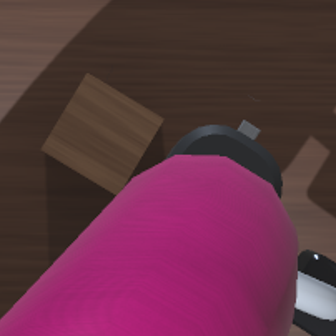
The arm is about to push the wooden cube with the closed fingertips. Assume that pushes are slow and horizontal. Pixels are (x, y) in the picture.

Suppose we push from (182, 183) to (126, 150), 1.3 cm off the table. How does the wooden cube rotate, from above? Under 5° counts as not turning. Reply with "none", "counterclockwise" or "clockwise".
none
